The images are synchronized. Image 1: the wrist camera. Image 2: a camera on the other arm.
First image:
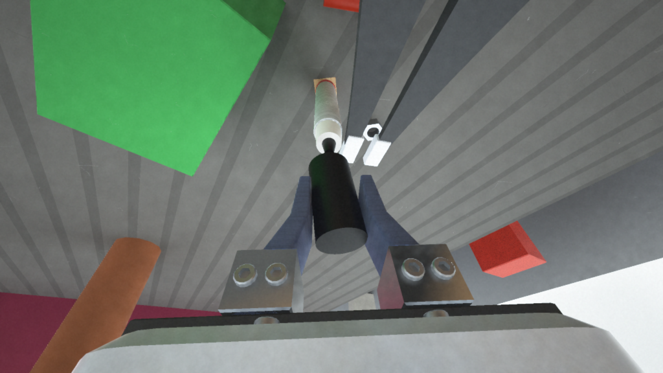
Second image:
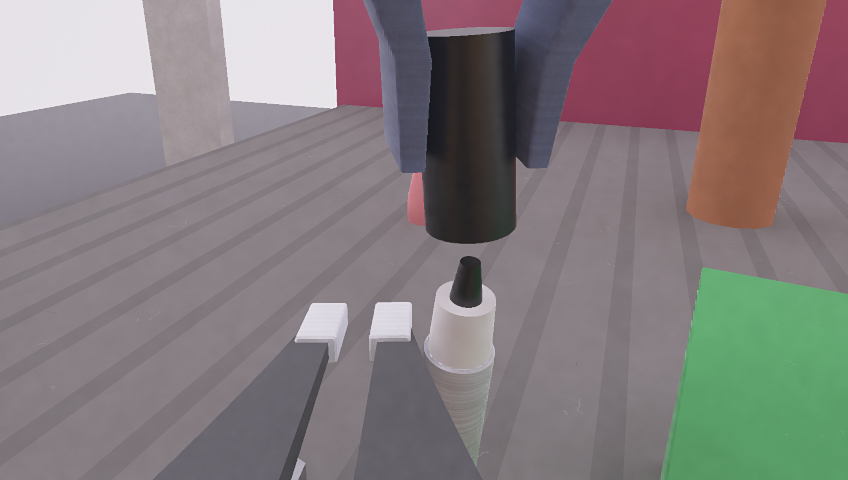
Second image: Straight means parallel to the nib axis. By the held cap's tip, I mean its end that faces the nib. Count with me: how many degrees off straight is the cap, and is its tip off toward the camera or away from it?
8 degrees, toward the camera.
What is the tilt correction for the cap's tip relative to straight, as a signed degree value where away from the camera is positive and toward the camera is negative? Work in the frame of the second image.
+8°
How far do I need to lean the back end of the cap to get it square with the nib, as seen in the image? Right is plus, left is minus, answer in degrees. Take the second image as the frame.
9°
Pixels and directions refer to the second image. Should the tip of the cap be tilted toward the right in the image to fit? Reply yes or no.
no
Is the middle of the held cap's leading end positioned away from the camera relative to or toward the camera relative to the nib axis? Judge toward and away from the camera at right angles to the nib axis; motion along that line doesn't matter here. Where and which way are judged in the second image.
Away
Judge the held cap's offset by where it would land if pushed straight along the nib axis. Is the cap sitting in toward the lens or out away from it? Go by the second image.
out
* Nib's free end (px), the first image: [329, 153]
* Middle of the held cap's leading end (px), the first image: [328, 167]
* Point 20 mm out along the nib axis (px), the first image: [330, 175]
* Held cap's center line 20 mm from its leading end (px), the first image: [334, 197]
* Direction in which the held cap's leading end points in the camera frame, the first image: [-0.13, -0.74, 0.66]
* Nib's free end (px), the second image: [470, 261]
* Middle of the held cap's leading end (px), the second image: [470, 226]
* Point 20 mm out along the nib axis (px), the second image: [480, 182]
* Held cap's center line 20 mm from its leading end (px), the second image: [467, 140]
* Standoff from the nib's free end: 7 mm
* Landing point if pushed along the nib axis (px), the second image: [467, 250]
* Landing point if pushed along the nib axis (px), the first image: [328, 160]
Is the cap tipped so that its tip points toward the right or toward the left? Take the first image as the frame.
Its tip points toward the left.
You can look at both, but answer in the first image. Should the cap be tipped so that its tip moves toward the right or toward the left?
Its tip should move toward the right.
